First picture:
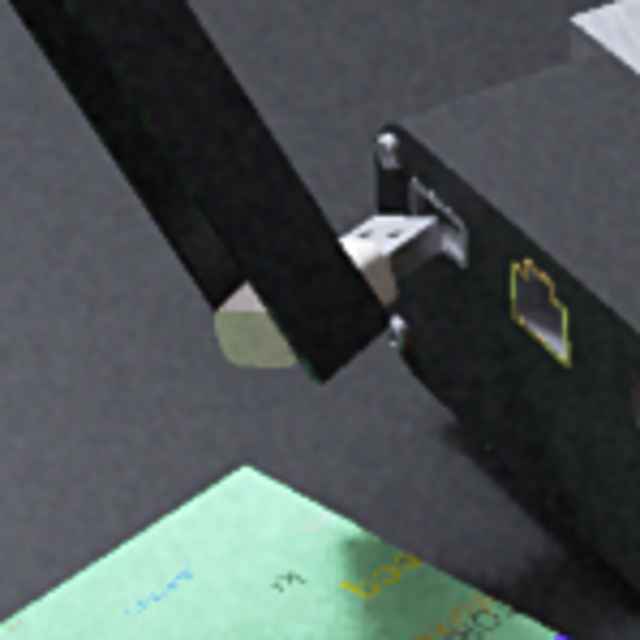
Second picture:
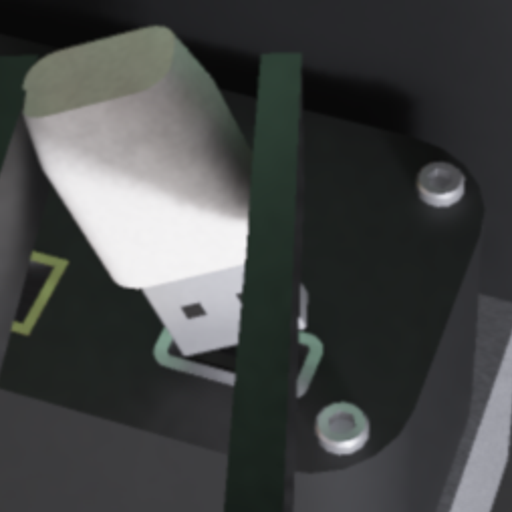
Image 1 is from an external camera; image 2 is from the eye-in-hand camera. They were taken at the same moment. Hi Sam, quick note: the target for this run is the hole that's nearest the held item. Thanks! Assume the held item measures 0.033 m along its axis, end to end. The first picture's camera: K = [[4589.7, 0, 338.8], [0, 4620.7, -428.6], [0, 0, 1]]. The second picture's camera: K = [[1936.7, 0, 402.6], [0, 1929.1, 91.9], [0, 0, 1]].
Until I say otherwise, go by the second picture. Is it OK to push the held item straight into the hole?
Not yet. Swing the held item's rear end 18.1° right and 8.2° towards the camera, pivoting on its tip. Twist it 19.4° clockwise, as seen from its rear end. Move the held item 0.9 mm left. Then slide it straight in.

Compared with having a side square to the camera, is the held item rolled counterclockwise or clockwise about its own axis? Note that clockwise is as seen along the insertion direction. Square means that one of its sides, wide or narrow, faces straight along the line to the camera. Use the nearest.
Clockwise

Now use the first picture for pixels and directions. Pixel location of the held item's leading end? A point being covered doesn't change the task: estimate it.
(411, 231)

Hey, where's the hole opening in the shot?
(438, 223)

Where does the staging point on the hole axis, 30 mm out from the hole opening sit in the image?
(246, 290)

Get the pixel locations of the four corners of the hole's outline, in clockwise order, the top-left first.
(414, 186), (461, 228), (463, 260), (416, 218)

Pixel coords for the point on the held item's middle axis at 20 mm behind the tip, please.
(315, 296)

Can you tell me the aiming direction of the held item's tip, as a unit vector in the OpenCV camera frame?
[0.65, -0.33, 0.68]

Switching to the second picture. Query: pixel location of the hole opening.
(238, 350)

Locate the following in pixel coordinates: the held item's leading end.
(246, 325)

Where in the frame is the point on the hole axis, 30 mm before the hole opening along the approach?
(219, 140)

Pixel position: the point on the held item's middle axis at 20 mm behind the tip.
(159, 178)

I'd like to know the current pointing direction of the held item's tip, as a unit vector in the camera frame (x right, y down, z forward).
[0.32, 0.70, 0.64]

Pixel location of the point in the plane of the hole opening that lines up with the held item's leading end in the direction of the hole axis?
(248, 349)

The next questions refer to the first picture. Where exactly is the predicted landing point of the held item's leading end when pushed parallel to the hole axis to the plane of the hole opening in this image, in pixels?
(435, 223)
